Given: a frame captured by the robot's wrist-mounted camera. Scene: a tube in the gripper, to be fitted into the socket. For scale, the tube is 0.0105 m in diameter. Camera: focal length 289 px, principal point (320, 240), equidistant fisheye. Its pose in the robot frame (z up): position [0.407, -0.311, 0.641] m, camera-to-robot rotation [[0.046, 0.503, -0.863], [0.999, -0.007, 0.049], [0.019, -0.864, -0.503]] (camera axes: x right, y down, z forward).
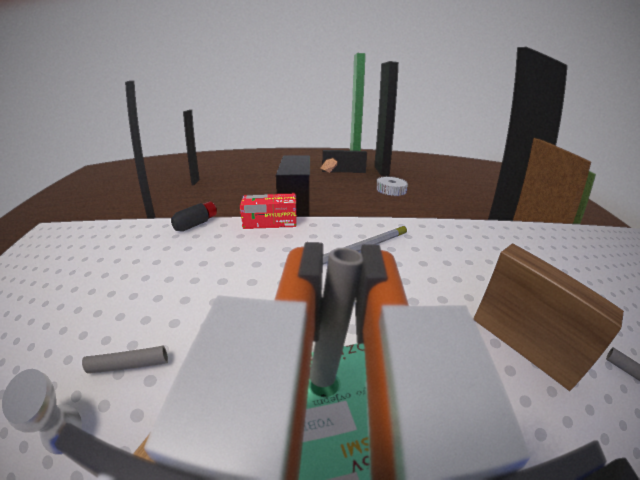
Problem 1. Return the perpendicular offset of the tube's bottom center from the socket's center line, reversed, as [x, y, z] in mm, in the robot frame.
[0.1, 1.1, 0.0]

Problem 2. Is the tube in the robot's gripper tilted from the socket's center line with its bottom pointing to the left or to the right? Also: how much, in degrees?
Left, 6°

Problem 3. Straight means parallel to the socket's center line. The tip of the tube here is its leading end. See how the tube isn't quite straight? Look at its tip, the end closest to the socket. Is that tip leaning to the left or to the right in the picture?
Left

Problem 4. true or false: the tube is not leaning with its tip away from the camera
true

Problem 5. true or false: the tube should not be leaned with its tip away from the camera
false

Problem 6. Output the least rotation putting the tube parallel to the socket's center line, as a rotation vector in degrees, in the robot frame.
[7, 6, 0]

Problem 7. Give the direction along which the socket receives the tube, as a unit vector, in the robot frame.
[0.00, 0.00, -1.00]

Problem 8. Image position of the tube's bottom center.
(322, 376)

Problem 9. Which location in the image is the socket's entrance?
(324, 384)

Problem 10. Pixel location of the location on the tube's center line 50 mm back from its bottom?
(344, 270)

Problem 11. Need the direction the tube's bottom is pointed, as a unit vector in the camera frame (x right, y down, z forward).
[-0.13, 0.91, 0.40]

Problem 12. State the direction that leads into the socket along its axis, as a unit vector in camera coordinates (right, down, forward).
[-0.02, 0.86, 0.50]

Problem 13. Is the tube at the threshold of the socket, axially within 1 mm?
No

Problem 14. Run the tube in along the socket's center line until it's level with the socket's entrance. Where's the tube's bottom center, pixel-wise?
(321, 384)

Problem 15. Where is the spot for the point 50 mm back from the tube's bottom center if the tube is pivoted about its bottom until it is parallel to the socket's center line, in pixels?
(326, 279)
